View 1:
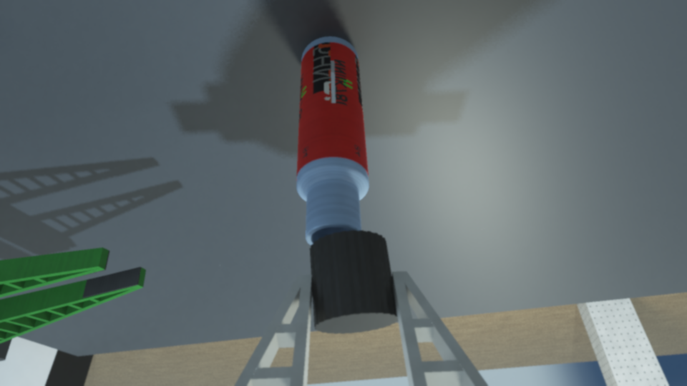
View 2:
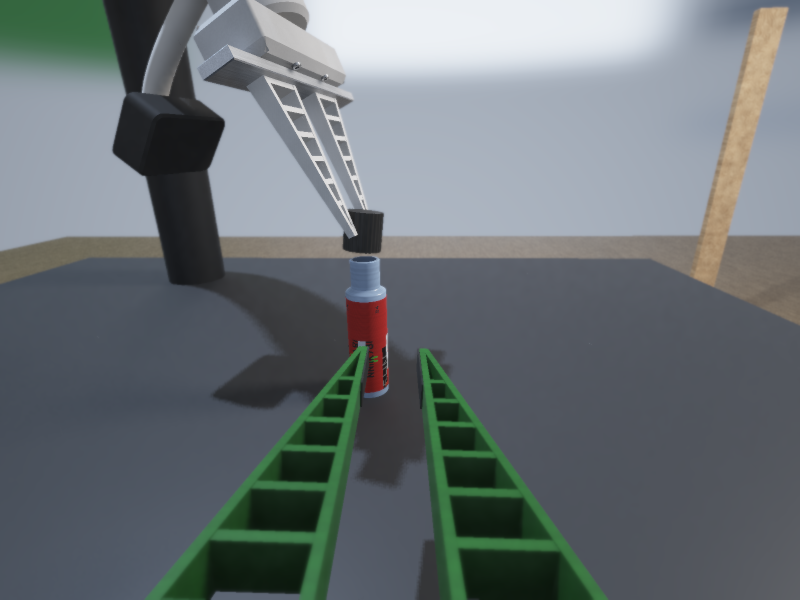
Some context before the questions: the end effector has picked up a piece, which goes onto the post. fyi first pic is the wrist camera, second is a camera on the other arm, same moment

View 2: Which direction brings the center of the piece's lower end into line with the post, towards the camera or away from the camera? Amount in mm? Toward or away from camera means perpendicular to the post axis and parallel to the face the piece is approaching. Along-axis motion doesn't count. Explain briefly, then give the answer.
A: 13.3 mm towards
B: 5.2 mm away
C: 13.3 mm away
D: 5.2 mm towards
View 2: leading end at (361, 249), post at (364, 259)
View 1: leading end at (348, 246), post at (333, 238)
Let g be the gap along the axis, d the offset away from view 2's camera, and s the offset to the right in view 2
s ≈ -1.3 mm
In view 2 it looks 5.8 mm out along the axis: 0.97 g + 0.24 d = 5.8
In view 1 it looks 4.3 mm across the axis (right is positive): 0.92 d + 0.38 s = 4.3
Solving: g = 4.7 mm, d = 5.2 mm
=> D

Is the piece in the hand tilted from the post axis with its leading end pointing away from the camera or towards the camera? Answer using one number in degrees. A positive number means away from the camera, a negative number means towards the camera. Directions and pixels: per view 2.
-1

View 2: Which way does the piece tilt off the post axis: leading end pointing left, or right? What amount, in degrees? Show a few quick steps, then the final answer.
Leading end at (361, 249)
20 mm back along its center line: (363, 217)
If it were straight, that would be at (360, 217)
The difference has a component of 3.6 px right
At about 1.66 px/mm, that's 3.6 / 1.66 = 2.2 mm
Its back end leans asin(2.2 / 20) = 6° that way, so its leading end points left
=> left, 6°
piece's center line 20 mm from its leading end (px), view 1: (355, 311)
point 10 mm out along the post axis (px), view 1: (334, 267)
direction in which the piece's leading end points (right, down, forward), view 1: [-0.10, -0.86, 0.50]
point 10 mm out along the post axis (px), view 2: (363, 243)
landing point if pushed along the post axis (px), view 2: (362, 257)
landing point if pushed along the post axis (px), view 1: (347, 233)
